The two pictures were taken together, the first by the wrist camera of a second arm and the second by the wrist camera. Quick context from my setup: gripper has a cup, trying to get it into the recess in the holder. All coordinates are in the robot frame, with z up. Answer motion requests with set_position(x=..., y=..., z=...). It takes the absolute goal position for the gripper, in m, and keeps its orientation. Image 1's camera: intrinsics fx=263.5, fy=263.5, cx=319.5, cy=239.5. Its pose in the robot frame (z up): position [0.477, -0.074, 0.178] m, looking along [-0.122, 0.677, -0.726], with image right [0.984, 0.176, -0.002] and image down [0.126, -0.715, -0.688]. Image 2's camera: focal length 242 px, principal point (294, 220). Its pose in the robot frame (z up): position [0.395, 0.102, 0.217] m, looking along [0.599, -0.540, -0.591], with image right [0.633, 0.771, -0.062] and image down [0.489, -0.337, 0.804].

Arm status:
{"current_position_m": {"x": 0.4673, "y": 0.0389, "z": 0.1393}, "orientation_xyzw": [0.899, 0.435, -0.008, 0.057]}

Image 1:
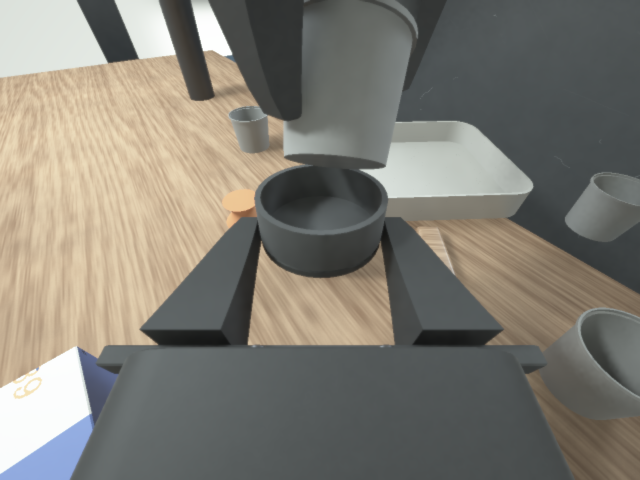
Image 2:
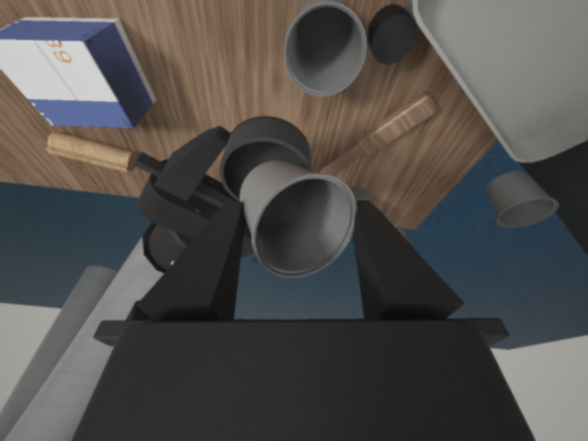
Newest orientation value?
[0.899, 0.435, -0.008, 0.057]

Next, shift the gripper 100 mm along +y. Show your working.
Now at {"x": 0.4673, "y": 0.0389, "z": 0.1393}
Move by {"x": 0.0000, "y": 0.1000, "z": 0.0000}
x: 0.4673 + 0.0000 = 0.4673
y: 0.0389 + 0.1000 = 0.1389
z: 0.1393 + 0.0000 = 0.1393
Final answer: set_position(x=0.4673, y=0.1389, z=0.1393)

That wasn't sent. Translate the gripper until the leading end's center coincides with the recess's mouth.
set_position(x=0.4626, y=0.0347, z=0.1272)
